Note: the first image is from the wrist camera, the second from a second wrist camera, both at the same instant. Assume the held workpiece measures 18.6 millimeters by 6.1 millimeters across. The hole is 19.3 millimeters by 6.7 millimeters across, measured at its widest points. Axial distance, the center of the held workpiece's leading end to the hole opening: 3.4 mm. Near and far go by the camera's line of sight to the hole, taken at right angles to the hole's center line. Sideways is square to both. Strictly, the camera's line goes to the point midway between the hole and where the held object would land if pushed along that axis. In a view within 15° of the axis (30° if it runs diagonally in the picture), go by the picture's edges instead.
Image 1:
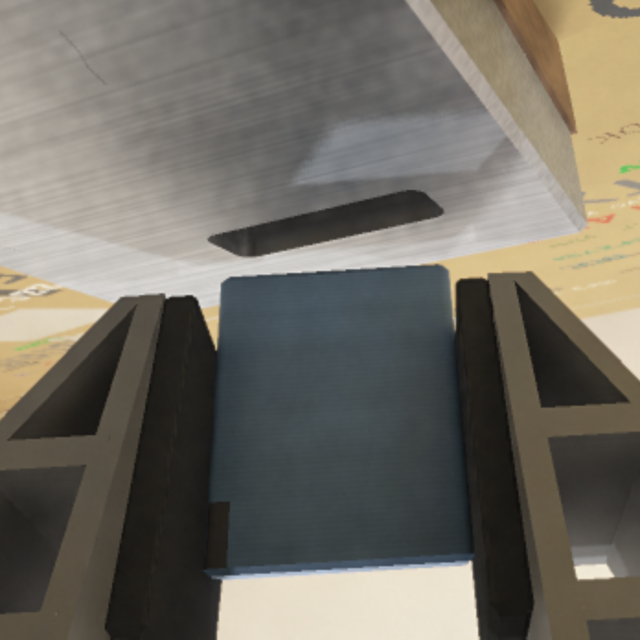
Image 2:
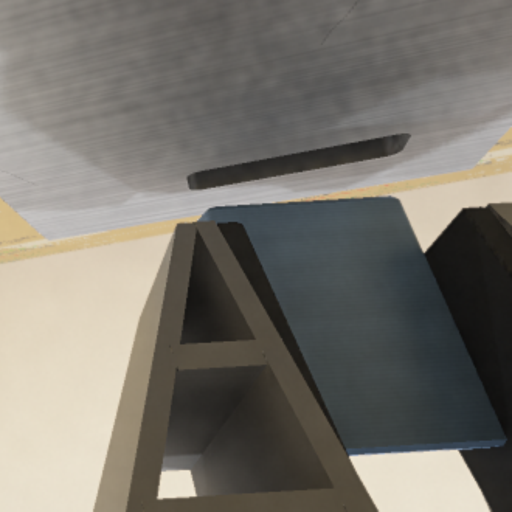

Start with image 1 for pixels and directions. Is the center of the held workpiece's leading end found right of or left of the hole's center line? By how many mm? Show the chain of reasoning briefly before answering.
Leading end at (337, 281), hole at (324, 226)
Gap along the axis ≈ 3.4 mm
Pushed straight in, it lands at (335, 242)
Its miss has a component of 10.8 px right
Scale that way ≈ 12.02 px/mm
Offset = 10.8 / 12.02 = 0.9 mm
Answer: 0.9 mm right

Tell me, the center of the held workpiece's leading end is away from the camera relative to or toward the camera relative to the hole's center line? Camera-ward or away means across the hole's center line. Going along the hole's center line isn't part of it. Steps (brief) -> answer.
Image 1: leading end at (337, 281), hole at (324, 226)
Image 2: leading end at (291, 210), hole at (292, 164)
Let g be the gap along the axis, d the offset away from image 1's camera, and s the offset to the right in image 1
s ≈ 0.9 mm
In image 1 it looks 4.6 mm out along the axis: 0.94 g + 0.35 d = 4.6
In image 2 it looks -1.5 mm across the axis (right is positive): -0.57 d + 0.82 s = -1.5
Solving: g = 3.4 mm, d = 3.9 mm
Answer: away

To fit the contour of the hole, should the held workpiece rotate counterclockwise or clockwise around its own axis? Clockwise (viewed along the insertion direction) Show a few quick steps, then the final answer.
Across its leading end, its midline runs from (231, 288) to (443, 274)
Matched to the hole, that would run from (245, 300) to (436, 261)
So it's rolled about 21° clockwise
Answer: counterclockwise

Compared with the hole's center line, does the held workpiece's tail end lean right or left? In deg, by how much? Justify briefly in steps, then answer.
Leading end at (337, 281)
20 mm back along its center line: (341, 553)
If it were straight, that would be at (348, 553)
The difference has a component of 6.6 px left
At about 14.03 px/mm, that's 6.6 / 14.03 = 0.5 mm
Its tail end leans asin(0.5 / 20) = 1° that way, so its leading end points right
Answer: 1 degree left

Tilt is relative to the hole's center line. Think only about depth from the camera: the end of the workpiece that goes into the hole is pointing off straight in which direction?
Away from the camera

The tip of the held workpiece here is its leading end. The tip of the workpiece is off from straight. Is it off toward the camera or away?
away
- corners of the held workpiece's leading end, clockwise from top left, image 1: (224, 277), (443, 263), (443, 285), (237, 298)
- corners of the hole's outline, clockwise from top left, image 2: (185, 173), (414, 131), (400, 154), (189, 191)
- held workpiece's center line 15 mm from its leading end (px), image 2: (349, 374)
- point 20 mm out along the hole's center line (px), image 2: (374, 392)
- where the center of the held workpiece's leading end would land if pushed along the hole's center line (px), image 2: (279, 177)

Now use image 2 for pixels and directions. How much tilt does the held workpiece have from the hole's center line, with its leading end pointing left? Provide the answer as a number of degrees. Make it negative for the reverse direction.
1
